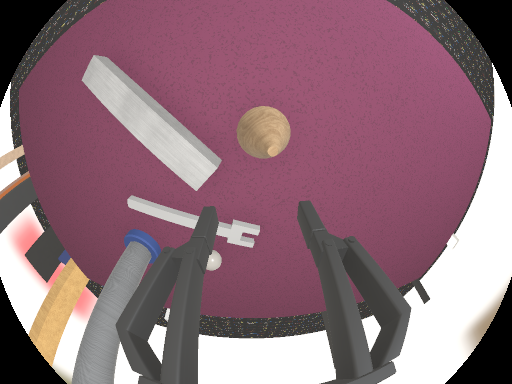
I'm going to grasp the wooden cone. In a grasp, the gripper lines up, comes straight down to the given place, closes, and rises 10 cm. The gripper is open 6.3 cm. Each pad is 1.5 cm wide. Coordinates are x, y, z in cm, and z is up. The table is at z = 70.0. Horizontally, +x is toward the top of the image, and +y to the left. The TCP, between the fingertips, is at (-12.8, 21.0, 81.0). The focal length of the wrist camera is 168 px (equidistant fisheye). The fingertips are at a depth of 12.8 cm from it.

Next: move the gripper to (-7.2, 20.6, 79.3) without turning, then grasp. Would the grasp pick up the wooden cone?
No.

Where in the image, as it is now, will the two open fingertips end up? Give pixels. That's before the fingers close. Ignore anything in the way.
(219, 138) and (304, 134)

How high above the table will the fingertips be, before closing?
9.3 cm

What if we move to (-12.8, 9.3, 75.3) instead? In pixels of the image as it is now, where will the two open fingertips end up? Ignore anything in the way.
(329, 182) and (370, 180)

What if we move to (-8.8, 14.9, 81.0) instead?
(301, 166) and (373, 165)
